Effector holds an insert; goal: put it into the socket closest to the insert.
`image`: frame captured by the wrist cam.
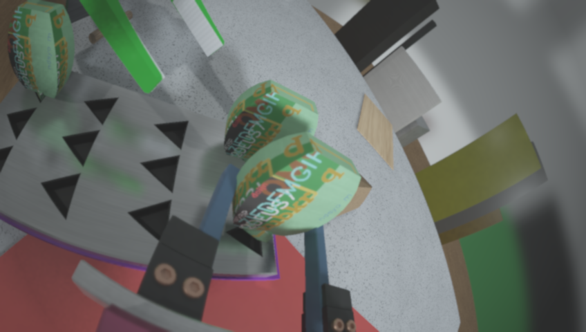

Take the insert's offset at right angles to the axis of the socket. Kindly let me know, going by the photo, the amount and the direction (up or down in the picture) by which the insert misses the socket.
Up, 2.2 mm
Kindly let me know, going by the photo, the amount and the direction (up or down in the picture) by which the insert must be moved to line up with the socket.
Down, 2.2 mm
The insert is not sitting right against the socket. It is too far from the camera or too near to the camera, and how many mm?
Too far from the camera, by 1.7 mm.
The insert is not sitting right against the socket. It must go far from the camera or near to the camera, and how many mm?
Near to the camera, by 1.7 mm.
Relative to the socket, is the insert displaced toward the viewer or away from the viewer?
Away from the viewer
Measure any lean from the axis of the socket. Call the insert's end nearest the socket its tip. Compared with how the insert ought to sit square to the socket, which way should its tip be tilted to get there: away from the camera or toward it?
Away from the camera
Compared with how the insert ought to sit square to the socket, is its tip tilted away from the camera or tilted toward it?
Toward it
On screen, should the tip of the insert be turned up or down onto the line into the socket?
up
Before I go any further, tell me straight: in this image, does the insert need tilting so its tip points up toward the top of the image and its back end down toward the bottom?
Yes
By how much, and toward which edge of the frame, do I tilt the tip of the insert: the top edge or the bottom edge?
4° toward the top edge
